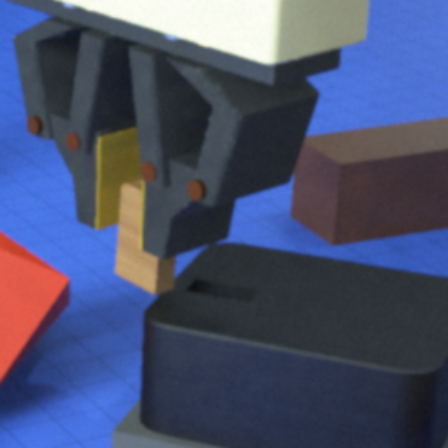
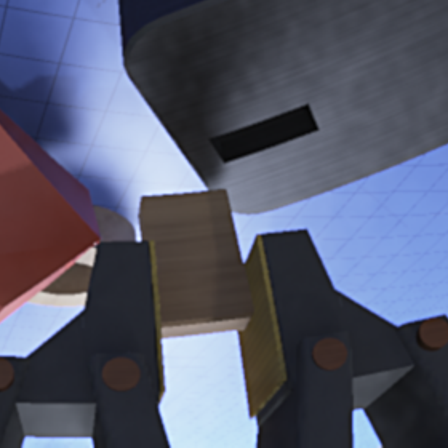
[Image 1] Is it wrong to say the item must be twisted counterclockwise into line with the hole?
No
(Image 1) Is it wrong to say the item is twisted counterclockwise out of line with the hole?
Yes
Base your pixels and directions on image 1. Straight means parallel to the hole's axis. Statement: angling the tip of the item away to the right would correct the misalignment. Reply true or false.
true
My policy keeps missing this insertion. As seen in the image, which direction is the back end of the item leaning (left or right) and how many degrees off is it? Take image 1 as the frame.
Right, 2.5 degrees
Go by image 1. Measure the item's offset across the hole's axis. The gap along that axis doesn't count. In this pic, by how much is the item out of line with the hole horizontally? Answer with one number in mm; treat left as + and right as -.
+19 mm
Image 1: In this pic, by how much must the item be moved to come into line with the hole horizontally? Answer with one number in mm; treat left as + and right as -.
-19 mm
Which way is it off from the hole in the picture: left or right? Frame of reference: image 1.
Left
